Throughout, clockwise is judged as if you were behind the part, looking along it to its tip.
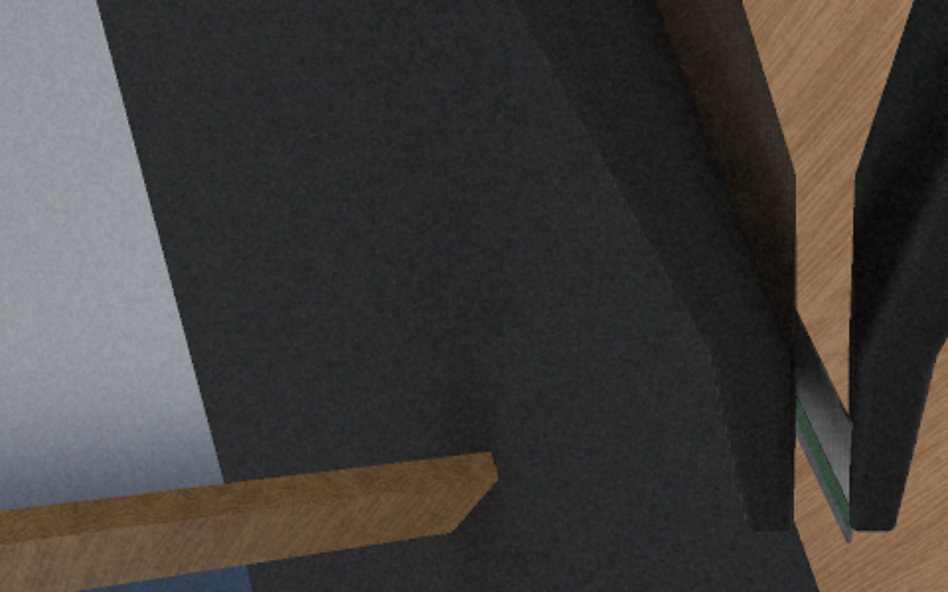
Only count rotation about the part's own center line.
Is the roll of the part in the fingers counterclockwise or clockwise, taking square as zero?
counterclockwise
